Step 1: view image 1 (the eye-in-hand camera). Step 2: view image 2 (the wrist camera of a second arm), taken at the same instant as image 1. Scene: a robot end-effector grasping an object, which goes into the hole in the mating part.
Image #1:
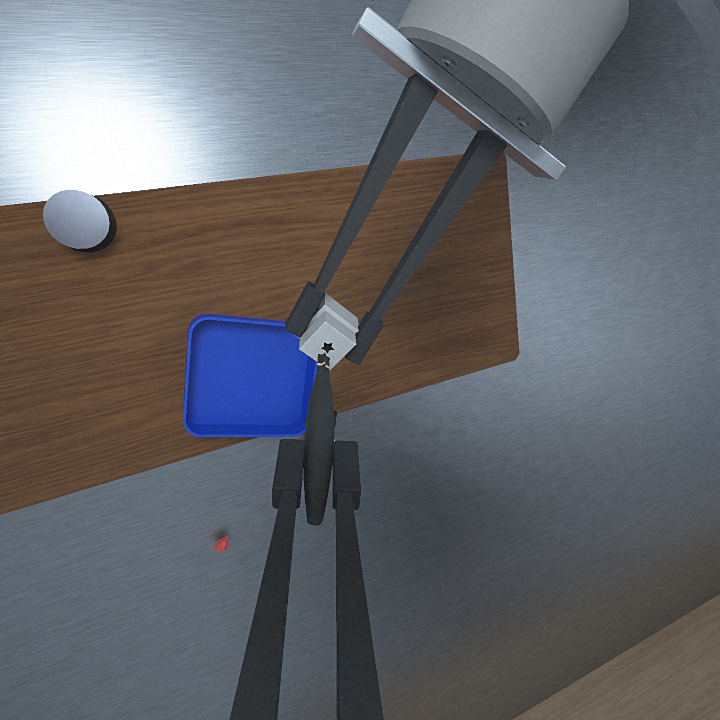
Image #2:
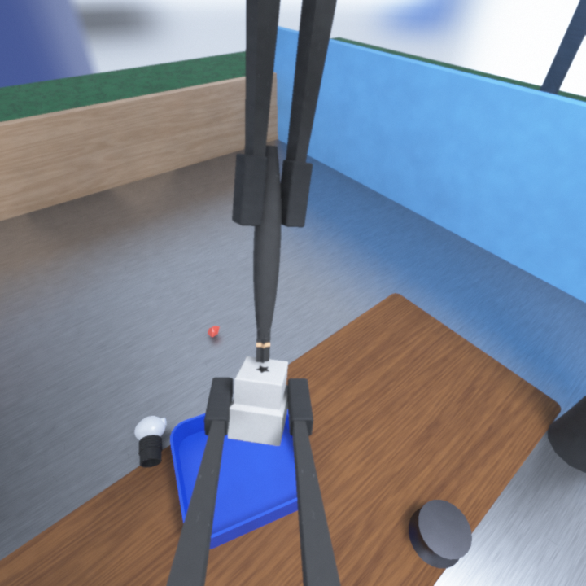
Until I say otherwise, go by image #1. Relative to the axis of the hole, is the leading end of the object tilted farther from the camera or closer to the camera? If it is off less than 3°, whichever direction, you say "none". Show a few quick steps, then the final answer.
Leading end at (323, 357)
50 mm back along its center line: (318, 442)
If it were straight, that would be at (322, 433)
The difference has a component of 9.9 px farther from the camera
At about 2.19 px/mm, that's 9.9 / 2.19 = 4.5 mm
Its tail end leans asin(4.5 / 50) = 5° that way, so its leading end points closer to the camera
Answer: closer

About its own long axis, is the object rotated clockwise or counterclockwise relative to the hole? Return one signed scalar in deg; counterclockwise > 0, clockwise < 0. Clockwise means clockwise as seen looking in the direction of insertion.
20

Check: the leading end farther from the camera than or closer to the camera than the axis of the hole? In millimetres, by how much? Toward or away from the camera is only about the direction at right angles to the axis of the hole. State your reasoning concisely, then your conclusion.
Image #1: leading end at (323, 357), hole at (327, 347)
Image #2: leading end at (262, 360), hole at (262, 369)
Let g be the gap along the axis, d the offset away from image #1's camera, and s the offset to the right in image #1
s ≈ -2.0 mm
In image #1 it looks 4.3 mm out along the axis: 0.5 g + 0.86 d + 0.01 s = 4.3
In image #2 it looks 3.3 mm out along the axis: 0.86 g + 0.43 d - 0.26 s = 3.3
Solving: g = 1.0 mm, d = 4.4 mm
Answer: farther, 4.4 mm

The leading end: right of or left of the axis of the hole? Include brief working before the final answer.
Leading end at (323, 357), hole at (327, 347)
Gap along the axis ≈ 1.1 mm
Pushed straight in, it lands at (323, 355)
Its miss has a component of 4.5 px left
Scale that way ≈ 2.29 px/mm
Offset = 4.5 / 2.29 = 2.0 mm
Answer: left

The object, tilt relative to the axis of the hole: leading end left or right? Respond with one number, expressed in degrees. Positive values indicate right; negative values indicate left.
2
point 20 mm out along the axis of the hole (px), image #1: (327, 372)
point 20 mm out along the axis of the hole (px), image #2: (266, 322)
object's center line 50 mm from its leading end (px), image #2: (267, 235)
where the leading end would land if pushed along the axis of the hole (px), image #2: (262, 363)
